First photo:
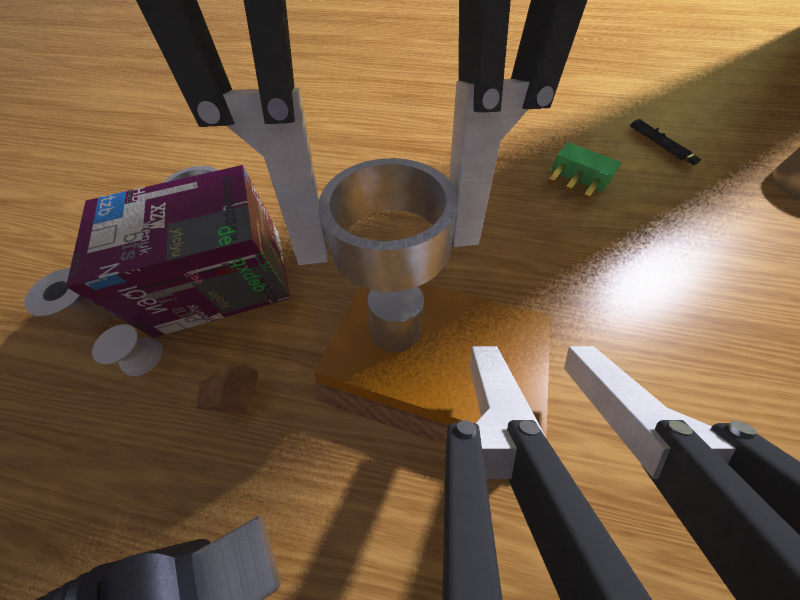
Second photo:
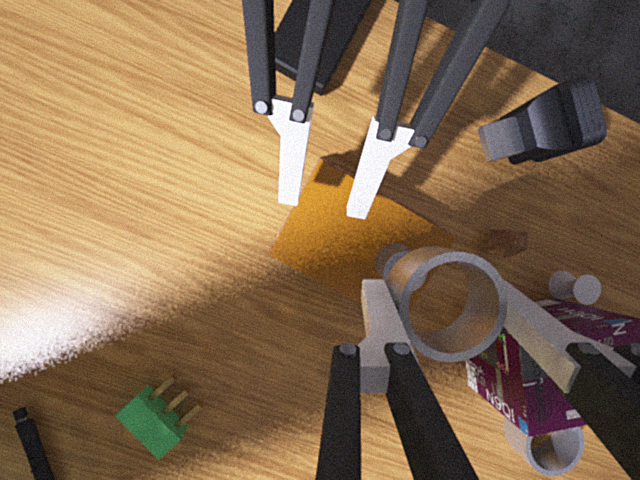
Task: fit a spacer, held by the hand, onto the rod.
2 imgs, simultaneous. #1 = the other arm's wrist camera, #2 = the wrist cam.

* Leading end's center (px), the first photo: (391, 243)
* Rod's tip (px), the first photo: (395, 298)
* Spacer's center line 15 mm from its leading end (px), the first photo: (388, 209)
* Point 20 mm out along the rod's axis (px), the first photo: (396, 264)
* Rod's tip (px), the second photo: (405, 272)
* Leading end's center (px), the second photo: (430, 293)
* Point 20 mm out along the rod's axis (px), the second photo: (417, 284)
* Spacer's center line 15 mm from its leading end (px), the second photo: (448, 304)
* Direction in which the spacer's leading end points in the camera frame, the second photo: [-0.07, -0.08, 0.99]
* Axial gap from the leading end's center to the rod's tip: 29 mm
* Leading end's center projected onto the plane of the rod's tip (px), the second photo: (408, 273)
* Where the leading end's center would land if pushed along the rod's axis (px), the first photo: (390, 298)
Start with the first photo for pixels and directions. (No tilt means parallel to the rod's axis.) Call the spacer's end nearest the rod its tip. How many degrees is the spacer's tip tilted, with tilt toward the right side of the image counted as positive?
3°
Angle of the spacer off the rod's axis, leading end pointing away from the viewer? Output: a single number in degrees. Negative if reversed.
6
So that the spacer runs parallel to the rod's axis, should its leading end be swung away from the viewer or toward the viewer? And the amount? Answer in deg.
Toward, 6°
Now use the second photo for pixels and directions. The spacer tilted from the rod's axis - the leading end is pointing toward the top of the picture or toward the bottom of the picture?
Down
